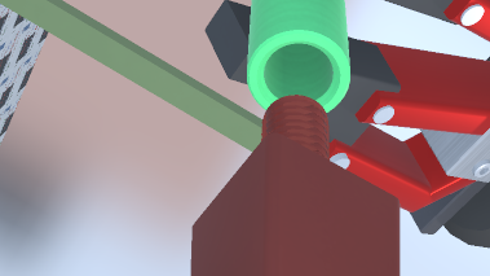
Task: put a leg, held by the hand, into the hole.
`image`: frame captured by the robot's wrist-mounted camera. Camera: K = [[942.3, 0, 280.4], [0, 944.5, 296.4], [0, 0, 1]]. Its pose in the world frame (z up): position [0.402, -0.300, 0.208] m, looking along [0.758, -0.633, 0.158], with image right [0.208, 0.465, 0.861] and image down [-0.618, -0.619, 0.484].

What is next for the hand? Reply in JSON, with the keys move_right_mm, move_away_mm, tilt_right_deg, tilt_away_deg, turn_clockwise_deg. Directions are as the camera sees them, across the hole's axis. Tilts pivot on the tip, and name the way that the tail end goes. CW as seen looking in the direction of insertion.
{"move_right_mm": 0.5, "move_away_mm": 0.0, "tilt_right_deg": 1, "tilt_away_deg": -2, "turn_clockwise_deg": 0}

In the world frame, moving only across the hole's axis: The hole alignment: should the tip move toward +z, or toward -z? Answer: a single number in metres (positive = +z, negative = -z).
0.0004

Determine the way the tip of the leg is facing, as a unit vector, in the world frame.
[0.97, 0.04, -0.23]

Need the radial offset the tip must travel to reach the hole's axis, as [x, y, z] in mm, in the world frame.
[0.1, 0.3, 0.4]

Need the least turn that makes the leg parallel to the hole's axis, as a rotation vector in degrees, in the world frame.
[0, 0, -2]

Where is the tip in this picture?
(295, 120)

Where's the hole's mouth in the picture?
(298, 78)

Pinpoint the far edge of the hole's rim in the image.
(298, 107)

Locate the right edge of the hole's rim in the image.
(333, 78)

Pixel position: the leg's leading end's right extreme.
(327, 120)

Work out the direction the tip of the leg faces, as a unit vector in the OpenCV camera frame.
[0.02, -0.74, 0.68]

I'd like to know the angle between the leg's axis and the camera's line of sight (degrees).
37°

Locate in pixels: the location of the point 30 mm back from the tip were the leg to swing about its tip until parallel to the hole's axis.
(295, 258)

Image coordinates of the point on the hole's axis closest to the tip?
(298, 120)

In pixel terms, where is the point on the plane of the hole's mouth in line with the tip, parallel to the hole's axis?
(295, 78)
